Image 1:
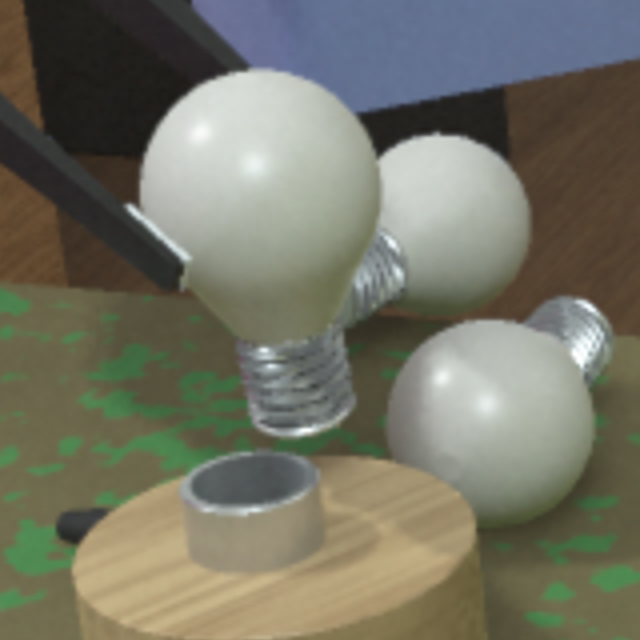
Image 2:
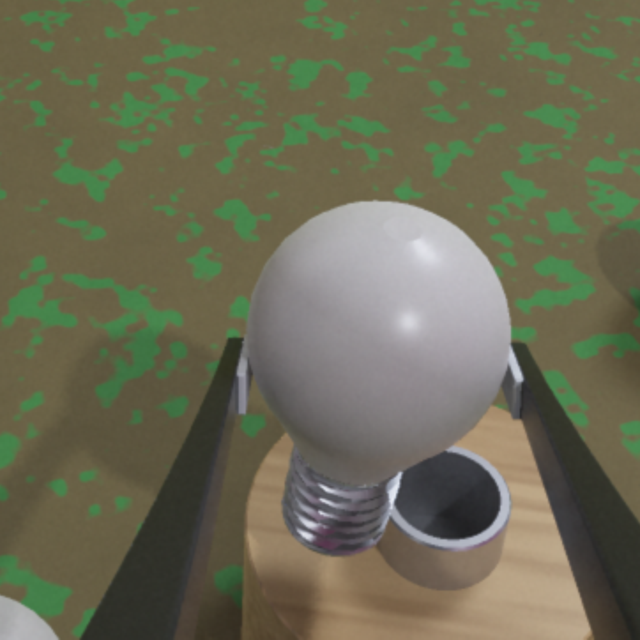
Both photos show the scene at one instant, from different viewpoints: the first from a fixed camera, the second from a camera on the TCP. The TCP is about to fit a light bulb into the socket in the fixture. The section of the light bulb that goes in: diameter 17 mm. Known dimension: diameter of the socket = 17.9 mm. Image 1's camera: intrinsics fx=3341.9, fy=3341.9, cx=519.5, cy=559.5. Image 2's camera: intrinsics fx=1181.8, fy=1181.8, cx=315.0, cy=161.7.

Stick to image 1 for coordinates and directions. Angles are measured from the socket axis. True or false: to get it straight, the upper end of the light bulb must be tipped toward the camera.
False
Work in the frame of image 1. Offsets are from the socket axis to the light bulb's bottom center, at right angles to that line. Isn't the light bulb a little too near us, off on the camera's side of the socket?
No
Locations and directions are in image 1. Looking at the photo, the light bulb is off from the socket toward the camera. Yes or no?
No
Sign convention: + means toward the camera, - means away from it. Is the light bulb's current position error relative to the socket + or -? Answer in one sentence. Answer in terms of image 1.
The error is -.
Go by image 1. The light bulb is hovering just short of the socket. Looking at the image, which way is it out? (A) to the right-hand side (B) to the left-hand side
A
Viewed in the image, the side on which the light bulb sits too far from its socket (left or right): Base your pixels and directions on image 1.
Right
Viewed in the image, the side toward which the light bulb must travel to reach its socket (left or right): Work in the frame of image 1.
Left
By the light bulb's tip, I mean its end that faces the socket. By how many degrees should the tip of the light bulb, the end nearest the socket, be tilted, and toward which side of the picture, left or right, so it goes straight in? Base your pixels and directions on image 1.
3° to the left
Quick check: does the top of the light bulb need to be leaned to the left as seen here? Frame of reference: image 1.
No.
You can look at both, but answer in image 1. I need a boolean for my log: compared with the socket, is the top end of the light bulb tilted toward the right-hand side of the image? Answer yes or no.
no
